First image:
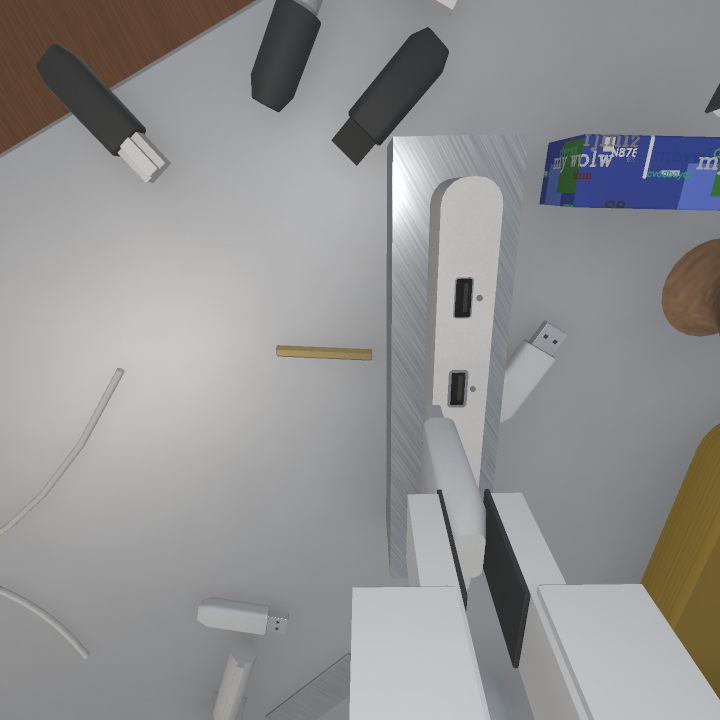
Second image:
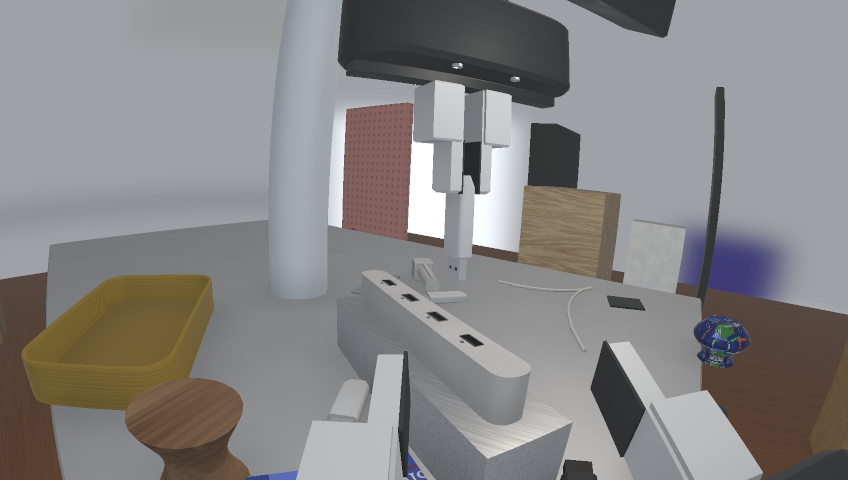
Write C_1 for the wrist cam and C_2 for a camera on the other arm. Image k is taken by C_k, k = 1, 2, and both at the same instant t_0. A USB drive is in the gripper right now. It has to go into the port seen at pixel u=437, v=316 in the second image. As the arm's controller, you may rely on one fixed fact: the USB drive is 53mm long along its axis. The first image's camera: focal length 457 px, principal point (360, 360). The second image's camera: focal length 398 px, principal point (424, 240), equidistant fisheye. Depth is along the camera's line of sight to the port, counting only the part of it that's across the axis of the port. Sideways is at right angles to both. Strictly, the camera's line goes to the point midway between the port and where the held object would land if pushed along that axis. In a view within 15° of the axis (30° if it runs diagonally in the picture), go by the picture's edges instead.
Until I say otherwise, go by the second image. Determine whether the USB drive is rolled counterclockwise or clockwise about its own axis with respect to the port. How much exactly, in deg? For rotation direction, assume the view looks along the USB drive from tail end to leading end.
0 deg
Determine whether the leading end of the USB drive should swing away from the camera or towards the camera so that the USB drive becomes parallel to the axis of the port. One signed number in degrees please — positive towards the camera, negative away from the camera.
-2
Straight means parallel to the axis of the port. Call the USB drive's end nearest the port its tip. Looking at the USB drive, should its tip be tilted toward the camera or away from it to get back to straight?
away
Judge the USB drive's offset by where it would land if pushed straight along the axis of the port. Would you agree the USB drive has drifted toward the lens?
No
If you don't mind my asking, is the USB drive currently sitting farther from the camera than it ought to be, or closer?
farther
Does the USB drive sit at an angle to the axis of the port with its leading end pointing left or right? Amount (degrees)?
right, 1 deg
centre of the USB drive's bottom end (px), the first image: (431, 421)
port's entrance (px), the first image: (457, 389)
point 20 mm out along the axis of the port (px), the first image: (470, 415)
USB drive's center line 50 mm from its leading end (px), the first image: (465, 543)
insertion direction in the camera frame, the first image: [0.01, -0.35, 0.94]
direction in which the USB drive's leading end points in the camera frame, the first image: [0.01, -0.39, 0.92]
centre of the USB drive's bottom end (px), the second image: (456, 278)
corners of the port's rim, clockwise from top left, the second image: (427, 313), (435, 311), (446, 319), (438, 321)
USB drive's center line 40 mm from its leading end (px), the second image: (459, 201)
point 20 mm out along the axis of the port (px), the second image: (439, 279)
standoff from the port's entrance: 19.1 mm
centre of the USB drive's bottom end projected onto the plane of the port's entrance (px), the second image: (453, 312)
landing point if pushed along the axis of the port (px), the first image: (424, 395)
